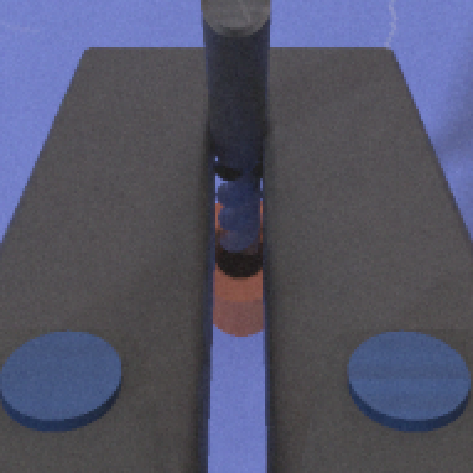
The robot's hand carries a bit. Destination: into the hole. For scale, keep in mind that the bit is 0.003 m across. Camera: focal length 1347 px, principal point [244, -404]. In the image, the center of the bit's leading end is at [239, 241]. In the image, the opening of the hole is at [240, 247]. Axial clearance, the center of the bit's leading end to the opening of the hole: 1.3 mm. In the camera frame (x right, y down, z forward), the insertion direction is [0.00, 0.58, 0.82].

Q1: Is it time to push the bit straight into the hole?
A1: Yes. It's lined up and straight, so push it straight in.
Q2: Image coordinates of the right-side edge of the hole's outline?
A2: [268, 247]
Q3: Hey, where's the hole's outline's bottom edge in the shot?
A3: [240, 278]
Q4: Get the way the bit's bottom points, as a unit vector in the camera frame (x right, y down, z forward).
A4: [0.00, 0.58, 0.82]
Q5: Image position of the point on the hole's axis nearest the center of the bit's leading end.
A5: [240, 244]
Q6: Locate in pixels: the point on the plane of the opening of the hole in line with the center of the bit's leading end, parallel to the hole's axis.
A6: [239, 244]
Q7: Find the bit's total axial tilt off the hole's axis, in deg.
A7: 0
